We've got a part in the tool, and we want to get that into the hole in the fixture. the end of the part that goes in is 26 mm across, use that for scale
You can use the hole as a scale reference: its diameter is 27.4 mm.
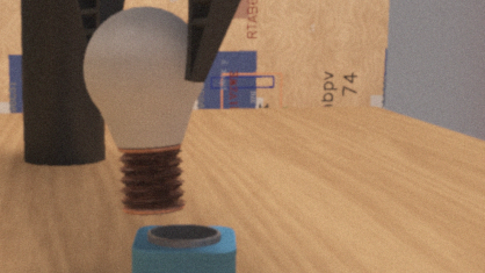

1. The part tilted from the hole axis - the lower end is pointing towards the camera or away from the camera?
Towards

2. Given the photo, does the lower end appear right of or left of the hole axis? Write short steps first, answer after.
Lower end at (153, 209), hole at (184, 232)
Gap along the axis ≈ 12.3 mm
Pushed straight in, it lands at (153, 239)
Its miss has a component of 30.1 px left
Scale that way ≈ 2.48 px/mm
Offset = 30.1 / 2.48 = 12.1 mm
=> Left

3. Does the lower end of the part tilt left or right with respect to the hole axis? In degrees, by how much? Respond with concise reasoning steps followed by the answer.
Lower end at (153, 209)
50 mm back along its center line: (145, 82)
If it were straight, that would be at (153, 82)
The difference has a component of 7.7 px left
At about 2.6 px/mm, that's 7.7 / 2.6 = 3.0 mm
Its rear end leans asin(3.0 / 50) = 3° that way, so its lower end points right
=> 3 degrees right

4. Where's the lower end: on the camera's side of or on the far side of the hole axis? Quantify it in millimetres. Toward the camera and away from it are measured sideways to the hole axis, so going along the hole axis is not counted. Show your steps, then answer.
Lower end at (153, 209), hole at (184, 232)
Gap along the axis ≈ 12.3 mm
Pushed straight in, it lands at (153, 239)
Its miss has a component of 7.8 px towards the camera
Scale that way ≈ 0.59 px/mm
Offset = 7.8 / 0.59 = 13.2 mm
=> 13.2 mm to the camera's side
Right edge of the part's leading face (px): (183, 207)
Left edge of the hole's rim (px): (150, 232)
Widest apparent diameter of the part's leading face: 60 px
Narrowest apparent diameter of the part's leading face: 10 px
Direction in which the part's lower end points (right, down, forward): [0.07, 0.98, 0.16]
